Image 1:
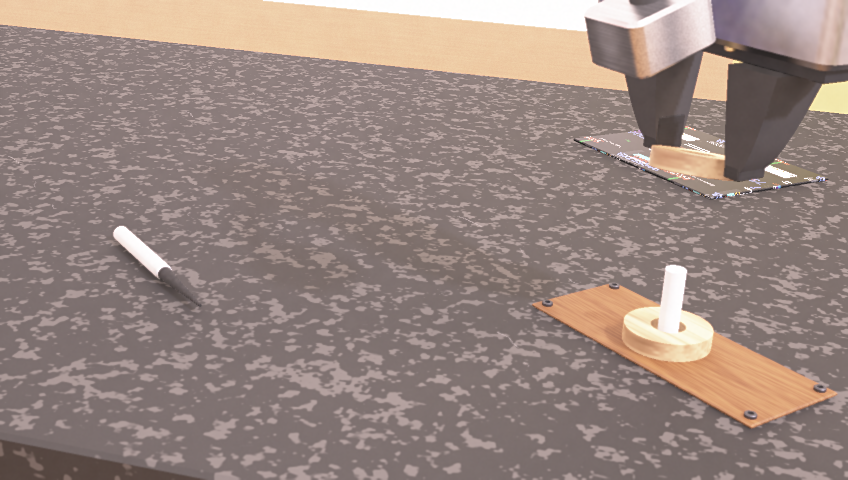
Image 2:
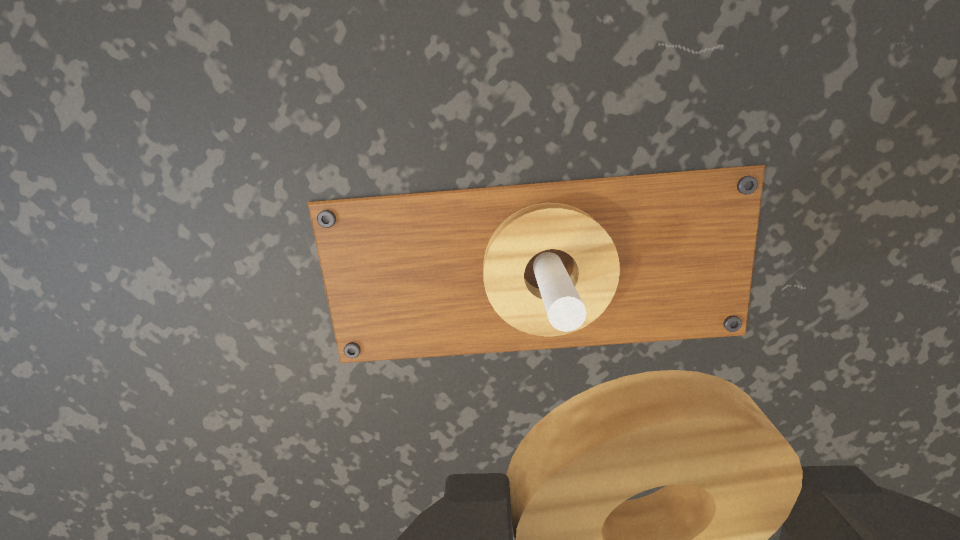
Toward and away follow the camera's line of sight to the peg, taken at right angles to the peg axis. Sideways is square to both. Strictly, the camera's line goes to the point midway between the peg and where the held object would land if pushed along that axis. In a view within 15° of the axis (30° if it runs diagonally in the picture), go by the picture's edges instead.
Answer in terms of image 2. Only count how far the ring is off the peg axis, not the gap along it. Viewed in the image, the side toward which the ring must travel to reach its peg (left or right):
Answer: Left
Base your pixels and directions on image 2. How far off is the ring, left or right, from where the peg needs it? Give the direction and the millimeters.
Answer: 0.6 mm right
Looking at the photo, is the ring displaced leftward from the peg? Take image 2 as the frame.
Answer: No
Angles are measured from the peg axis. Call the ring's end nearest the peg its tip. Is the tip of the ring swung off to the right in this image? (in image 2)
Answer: No.
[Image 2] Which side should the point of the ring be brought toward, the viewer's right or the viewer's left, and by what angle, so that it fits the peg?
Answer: The viewer's right, 2°
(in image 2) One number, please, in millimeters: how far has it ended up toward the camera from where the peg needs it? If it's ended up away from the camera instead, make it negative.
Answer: -7.2 mm
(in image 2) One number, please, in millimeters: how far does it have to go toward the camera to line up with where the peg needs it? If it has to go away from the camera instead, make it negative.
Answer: +7.2 mm
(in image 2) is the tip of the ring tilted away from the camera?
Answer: no
